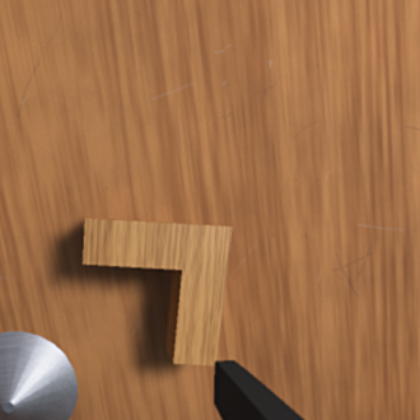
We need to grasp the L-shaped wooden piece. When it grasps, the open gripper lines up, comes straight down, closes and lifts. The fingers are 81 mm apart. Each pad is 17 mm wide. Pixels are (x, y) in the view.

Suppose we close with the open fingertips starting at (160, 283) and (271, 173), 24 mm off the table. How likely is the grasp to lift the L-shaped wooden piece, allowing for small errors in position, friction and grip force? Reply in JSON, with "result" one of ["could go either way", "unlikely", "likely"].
{"result": "likely"}
